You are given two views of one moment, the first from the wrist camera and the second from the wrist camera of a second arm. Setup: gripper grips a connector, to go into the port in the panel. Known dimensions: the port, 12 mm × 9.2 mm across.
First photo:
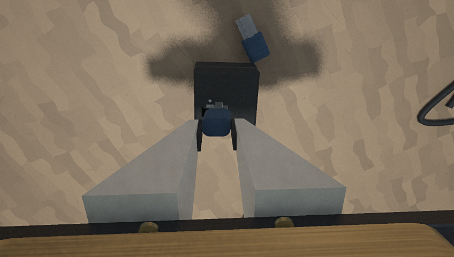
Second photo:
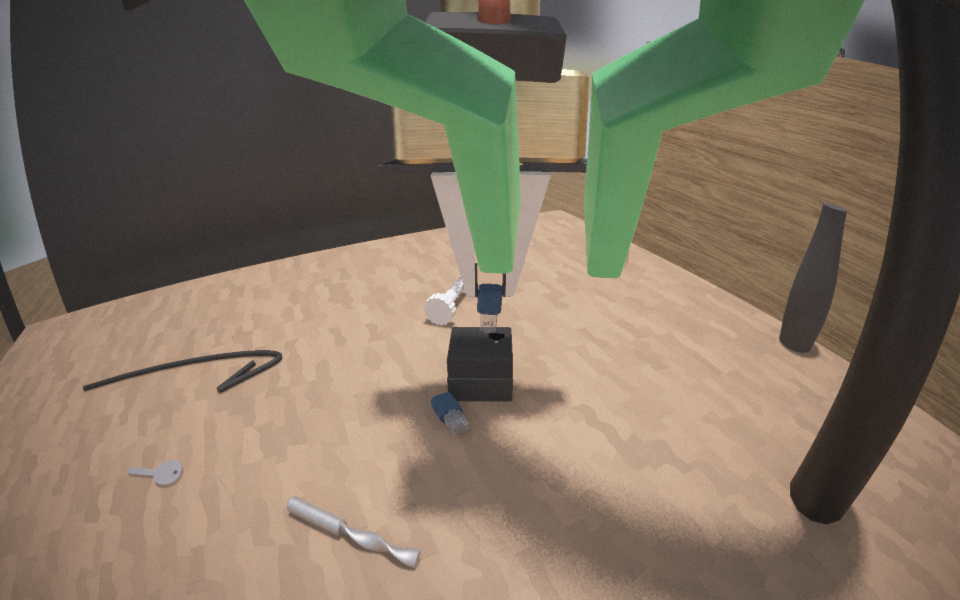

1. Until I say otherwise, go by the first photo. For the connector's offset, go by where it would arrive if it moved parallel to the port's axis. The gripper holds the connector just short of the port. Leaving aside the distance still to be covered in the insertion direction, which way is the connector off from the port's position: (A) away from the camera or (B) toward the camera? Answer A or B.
B
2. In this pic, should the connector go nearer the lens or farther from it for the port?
Farther
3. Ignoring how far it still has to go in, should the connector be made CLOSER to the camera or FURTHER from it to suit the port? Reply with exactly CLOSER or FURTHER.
FURTHER
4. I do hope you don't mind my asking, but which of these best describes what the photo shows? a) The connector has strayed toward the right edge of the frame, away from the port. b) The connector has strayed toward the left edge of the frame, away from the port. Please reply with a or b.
a
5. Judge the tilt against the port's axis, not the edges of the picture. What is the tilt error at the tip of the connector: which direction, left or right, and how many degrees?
Right, 4°
